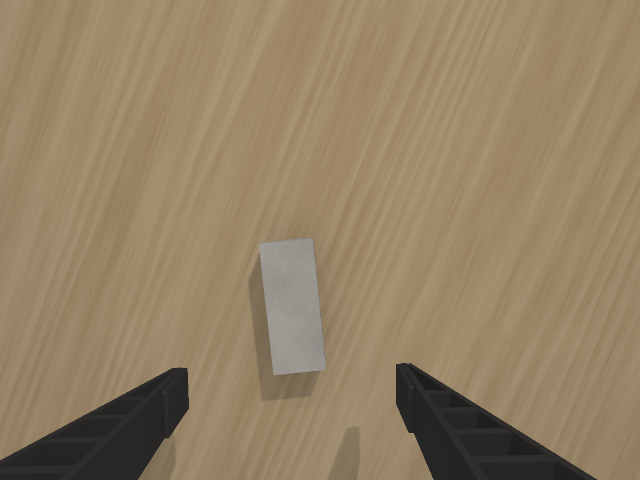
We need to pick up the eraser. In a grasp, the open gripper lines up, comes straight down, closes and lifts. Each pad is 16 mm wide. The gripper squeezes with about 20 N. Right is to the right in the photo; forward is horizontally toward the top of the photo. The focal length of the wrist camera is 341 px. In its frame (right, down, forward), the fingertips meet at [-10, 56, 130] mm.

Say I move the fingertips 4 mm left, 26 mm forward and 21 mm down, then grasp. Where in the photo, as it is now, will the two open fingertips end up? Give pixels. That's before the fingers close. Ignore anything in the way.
[197, 305] and [377, 302]

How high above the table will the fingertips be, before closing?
7 mm

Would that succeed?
Yes.

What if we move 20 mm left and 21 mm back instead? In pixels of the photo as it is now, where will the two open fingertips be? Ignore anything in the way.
[137, 442] and [342, 437]
